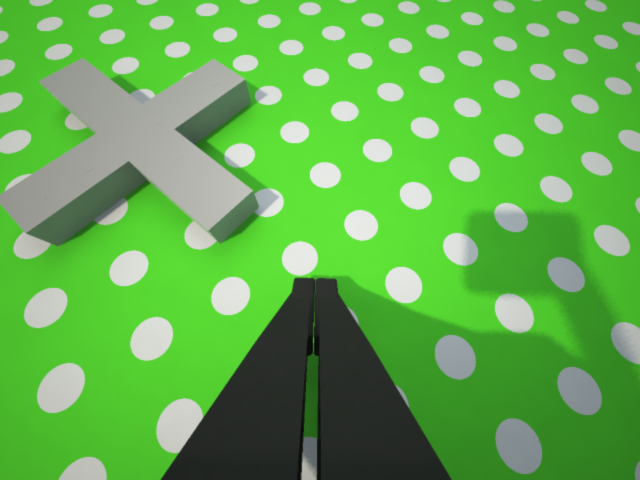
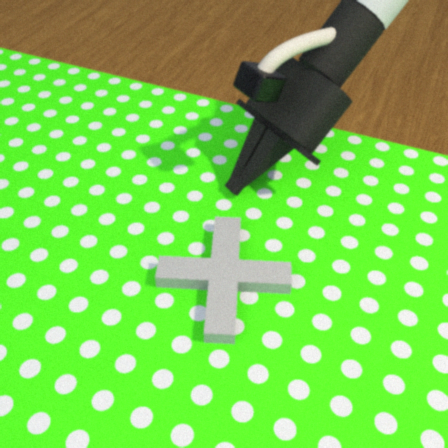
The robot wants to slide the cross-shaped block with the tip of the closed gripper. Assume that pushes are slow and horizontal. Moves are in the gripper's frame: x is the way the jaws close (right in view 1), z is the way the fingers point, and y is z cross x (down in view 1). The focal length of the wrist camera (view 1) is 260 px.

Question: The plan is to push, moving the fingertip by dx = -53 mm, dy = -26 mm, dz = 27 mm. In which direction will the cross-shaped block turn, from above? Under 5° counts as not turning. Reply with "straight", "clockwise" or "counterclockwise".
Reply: straight
